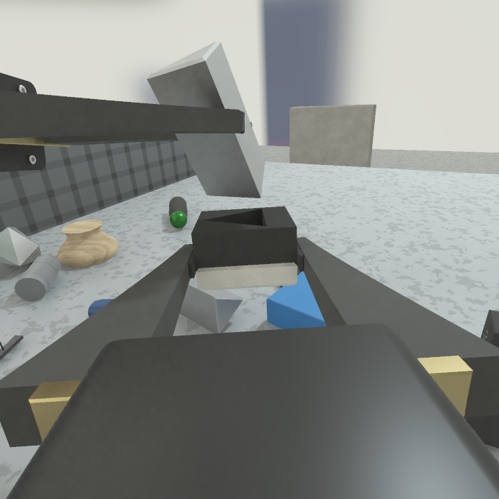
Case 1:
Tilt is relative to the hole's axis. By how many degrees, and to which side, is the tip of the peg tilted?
18.1° to the right

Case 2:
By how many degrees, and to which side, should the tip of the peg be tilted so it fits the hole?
18.1° to the left

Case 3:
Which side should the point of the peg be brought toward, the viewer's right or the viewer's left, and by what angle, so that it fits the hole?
The viewer's left, 18.1°

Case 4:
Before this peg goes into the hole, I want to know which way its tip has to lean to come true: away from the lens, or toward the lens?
Toward the lens

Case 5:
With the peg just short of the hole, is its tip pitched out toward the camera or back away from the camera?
Back away from the camera

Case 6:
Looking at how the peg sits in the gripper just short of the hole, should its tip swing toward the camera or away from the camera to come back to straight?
Its tip should swing 17.9° toward the camera.

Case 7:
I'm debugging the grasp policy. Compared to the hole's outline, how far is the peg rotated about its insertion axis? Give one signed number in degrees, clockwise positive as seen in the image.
10.9°

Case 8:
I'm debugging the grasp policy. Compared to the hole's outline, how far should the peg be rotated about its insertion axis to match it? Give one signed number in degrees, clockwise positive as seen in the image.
-10.9°

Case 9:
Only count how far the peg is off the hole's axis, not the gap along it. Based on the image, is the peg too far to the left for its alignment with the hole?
No

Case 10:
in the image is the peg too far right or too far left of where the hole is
too far right

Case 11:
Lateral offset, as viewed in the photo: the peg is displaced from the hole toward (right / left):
Right
